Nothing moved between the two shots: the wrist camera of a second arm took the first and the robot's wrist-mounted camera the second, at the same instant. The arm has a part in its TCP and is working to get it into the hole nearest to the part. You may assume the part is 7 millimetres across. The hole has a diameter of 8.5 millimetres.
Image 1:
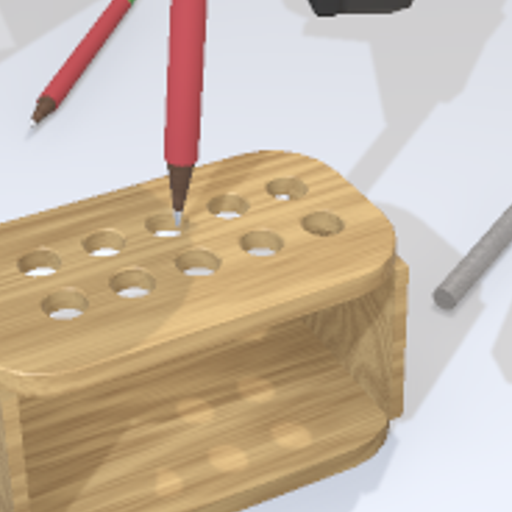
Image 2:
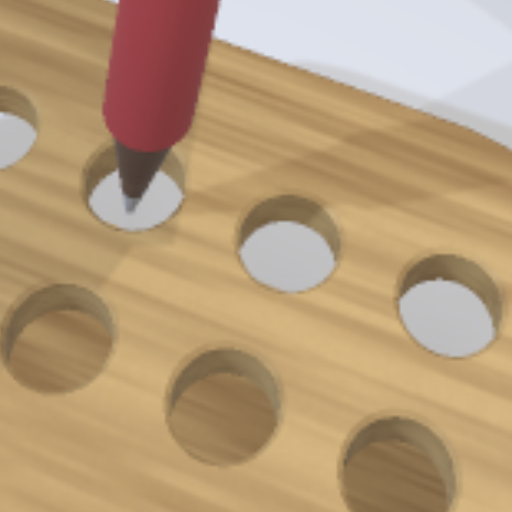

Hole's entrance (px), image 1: (167, 222)
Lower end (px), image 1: (177, 225)
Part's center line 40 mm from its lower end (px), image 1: (186, 47)
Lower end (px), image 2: (129, 209)
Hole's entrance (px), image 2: (135, 180)
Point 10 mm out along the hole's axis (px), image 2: (134, 117)
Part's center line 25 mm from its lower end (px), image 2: (161, 42)
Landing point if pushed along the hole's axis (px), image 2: (129, 216)
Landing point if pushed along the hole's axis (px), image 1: (177, 229)

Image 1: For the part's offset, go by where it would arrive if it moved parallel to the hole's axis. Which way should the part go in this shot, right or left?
It should go left.

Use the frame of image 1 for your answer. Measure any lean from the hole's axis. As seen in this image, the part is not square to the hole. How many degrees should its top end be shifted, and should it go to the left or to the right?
5 degrees, to the left

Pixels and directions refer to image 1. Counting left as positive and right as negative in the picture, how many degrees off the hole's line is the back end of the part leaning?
-5°

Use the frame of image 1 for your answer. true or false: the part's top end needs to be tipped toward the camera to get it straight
true

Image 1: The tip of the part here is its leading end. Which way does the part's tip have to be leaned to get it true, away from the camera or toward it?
Away

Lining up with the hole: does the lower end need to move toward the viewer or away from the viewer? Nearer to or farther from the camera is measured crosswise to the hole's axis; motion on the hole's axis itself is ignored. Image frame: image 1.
Away

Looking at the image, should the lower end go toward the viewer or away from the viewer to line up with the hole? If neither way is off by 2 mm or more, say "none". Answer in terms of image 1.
Away

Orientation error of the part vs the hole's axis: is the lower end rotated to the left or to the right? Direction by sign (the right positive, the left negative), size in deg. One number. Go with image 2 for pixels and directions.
-6

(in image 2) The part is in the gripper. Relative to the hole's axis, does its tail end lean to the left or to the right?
Right

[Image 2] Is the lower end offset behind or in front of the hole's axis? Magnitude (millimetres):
In front, 3 mm
